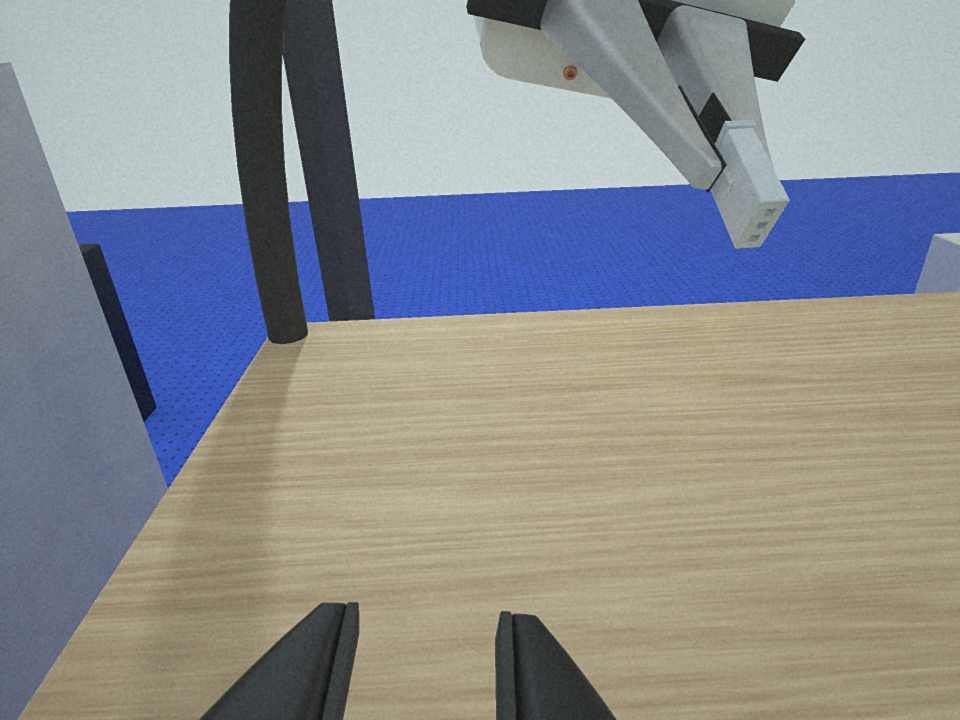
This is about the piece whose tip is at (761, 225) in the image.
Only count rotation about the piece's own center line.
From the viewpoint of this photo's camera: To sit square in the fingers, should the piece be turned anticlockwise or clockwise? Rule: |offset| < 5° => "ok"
clockwise
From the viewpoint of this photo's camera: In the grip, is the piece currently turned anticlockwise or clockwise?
anticlockwise
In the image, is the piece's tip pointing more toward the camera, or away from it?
toward
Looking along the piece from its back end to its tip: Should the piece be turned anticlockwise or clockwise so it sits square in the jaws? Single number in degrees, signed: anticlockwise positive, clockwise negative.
14
